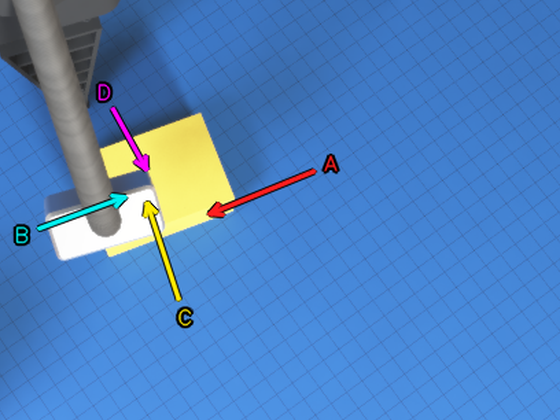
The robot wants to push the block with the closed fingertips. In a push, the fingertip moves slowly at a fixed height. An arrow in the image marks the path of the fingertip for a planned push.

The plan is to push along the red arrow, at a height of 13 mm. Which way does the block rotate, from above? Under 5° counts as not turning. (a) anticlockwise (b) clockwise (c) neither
b
